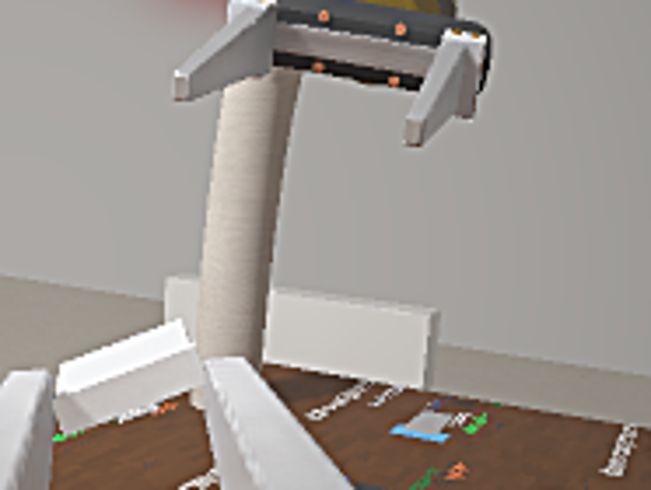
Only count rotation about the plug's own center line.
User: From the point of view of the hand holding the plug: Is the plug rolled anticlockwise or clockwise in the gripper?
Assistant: anticlockwise

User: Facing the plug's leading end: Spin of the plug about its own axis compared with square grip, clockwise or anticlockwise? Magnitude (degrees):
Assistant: clockwise, 18°

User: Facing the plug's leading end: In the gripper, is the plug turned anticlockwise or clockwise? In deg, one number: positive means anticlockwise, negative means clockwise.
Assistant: -18
